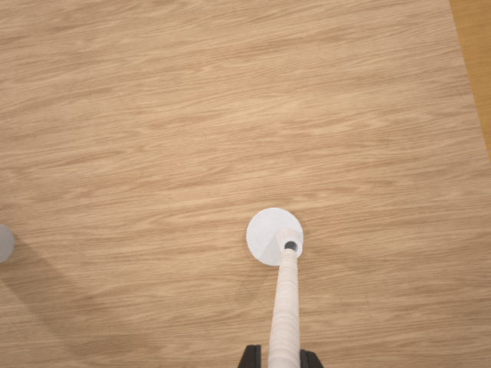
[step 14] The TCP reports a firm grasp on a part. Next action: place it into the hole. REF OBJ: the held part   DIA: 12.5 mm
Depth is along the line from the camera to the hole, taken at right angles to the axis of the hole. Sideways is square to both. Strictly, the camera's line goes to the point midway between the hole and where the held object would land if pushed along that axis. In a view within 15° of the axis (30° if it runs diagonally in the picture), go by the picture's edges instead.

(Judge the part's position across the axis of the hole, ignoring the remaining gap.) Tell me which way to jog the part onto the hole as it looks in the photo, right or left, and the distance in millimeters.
Right, 5 millimeters

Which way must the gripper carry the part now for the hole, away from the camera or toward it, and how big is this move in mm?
Away from the camera, 6 mm.

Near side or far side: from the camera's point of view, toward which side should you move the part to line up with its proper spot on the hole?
Far side

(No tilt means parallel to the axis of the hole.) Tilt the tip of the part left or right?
Left

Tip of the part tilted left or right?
Right

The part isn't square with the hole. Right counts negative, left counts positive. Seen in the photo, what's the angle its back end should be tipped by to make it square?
-12°

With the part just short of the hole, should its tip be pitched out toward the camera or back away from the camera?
Back away from the camera
